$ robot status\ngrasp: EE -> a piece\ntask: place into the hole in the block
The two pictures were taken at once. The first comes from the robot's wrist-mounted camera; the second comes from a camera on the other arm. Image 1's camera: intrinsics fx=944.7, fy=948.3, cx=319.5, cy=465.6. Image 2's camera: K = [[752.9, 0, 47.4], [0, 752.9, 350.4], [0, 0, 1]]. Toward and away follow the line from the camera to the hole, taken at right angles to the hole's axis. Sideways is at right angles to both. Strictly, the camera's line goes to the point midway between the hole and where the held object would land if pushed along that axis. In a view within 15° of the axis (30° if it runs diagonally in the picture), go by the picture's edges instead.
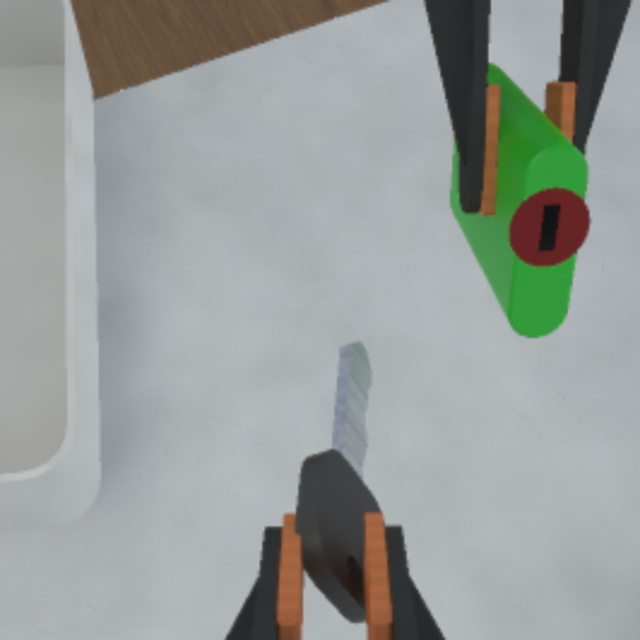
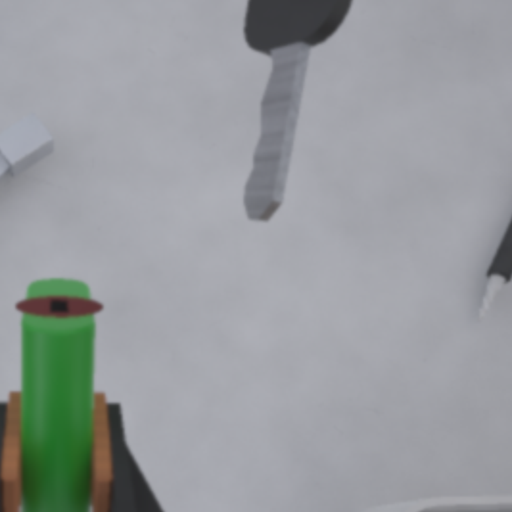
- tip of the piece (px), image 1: (357, 348)
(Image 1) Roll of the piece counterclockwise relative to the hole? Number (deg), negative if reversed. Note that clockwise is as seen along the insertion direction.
28
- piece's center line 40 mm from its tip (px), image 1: (344, 553)
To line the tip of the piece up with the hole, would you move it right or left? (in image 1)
right
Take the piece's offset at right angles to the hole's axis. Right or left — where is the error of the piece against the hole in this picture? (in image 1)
Left
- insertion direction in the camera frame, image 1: [-0.07, -0.58, 0.81]
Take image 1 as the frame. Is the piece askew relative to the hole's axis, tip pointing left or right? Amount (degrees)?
right, 13°
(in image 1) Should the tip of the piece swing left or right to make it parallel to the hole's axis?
left
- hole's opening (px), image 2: (59, 306)
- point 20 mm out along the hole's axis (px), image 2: (60, 168)
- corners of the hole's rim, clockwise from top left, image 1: (544, 204), (561, 204), (554, 250), (538, 251)
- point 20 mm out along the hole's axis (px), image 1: (586, 280)
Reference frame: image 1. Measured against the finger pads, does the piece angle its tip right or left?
right
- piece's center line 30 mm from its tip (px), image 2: (291, 31)
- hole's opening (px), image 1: (549, 228)
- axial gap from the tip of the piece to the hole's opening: 11.0 mm
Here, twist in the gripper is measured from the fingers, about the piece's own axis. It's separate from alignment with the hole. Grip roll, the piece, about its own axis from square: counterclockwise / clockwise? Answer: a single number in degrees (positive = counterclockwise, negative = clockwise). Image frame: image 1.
28
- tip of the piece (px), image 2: (257, 220)
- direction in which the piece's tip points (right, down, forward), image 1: [0.07, -0.75, 0.66]
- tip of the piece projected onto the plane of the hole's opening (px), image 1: (350, 316)
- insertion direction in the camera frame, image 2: [-0.01, 0.95, 0.31]
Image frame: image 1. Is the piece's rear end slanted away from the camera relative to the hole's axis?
yes
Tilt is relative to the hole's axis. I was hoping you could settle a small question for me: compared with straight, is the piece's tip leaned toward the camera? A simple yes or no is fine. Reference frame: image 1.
Yes
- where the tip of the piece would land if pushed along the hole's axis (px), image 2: (251, 287)
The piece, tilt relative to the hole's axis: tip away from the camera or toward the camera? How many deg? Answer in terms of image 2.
toward, 14°
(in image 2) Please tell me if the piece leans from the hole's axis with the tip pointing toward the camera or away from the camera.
toward
